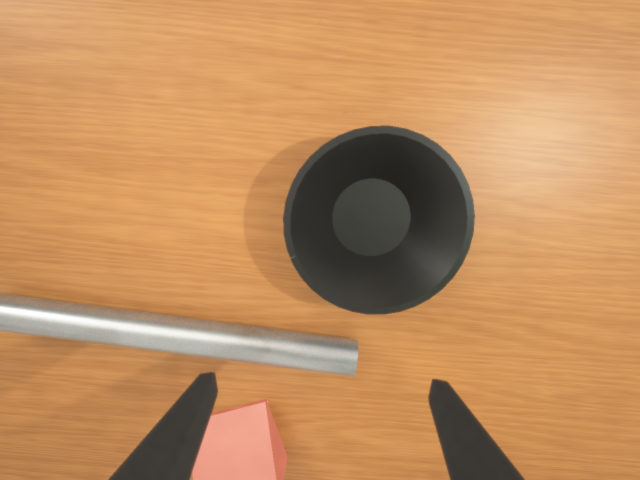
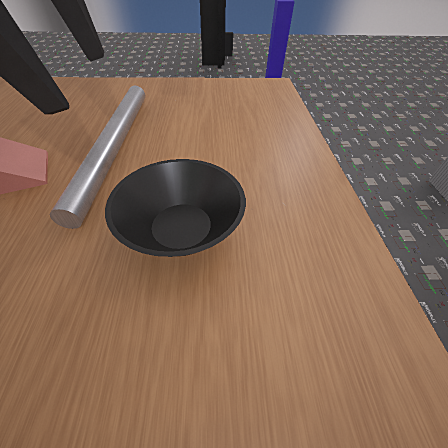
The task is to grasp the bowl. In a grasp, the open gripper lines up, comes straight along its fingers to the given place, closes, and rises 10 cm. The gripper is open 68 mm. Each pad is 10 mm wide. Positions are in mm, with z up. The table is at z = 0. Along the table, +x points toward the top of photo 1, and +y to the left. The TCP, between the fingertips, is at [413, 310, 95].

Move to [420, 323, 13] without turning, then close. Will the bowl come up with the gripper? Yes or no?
No
